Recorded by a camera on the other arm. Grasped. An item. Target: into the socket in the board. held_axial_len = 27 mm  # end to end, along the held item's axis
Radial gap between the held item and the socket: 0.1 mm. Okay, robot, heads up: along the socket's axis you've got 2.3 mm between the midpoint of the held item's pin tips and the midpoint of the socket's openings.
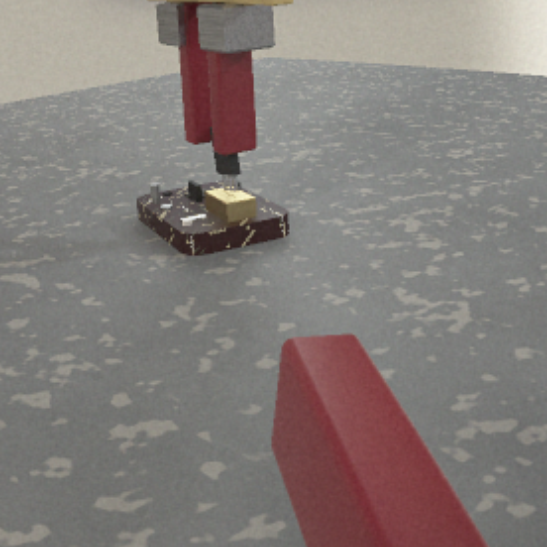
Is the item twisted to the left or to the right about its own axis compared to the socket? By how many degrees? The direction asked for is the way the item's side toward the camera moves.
Hard to tell from this view: probably between 12.0 degrees left and 23.0 degrees right. I'd look again from closer, or from another side.

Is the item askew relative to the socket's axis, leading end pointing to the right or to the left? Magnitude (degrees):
Right, 4.6 degrees

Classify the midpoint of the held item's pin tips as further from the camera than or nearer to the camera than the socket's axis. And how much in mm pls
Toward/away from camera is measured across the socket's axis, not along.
Hard to tell from this view: probably between 14.0 mm nearer and 1.0 mm nearer. I'd look again from closer, or from another side.
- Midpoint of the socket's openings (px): (229, 194)
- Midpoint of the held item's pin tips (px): (231, 190)
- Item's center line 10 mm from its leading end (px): (227, 166)
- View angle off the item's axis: 79.6 degrees
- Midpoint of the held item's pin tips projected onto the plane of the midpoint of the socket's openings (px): (231, 196)
